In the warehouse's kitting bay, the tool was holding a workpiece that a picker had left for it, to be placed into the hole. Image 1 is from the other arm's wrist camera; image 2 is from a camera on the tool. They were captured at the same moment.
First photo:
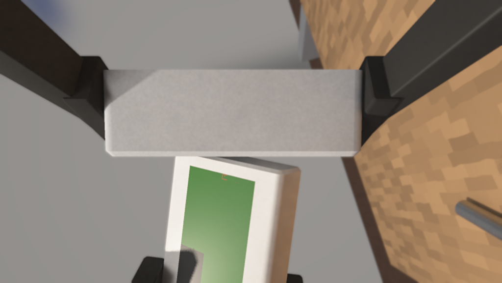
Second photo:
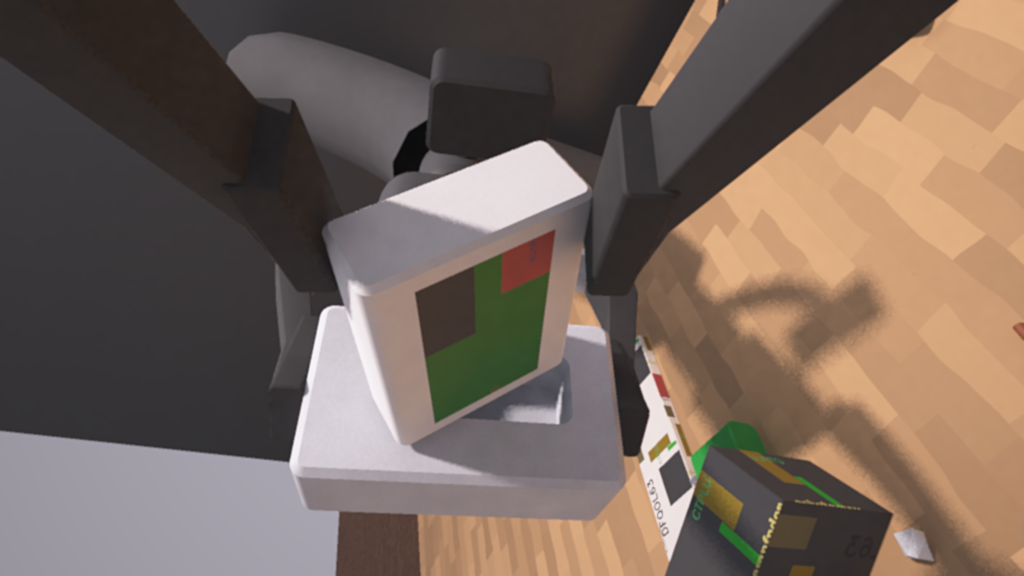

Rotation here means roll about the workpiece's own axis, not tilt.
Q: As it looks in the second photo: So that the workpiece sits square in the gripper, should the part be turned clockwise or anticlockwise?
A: clockwise
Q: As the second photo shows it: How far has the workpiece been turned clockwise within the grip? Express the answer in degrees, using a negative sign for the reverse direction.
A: -31.0
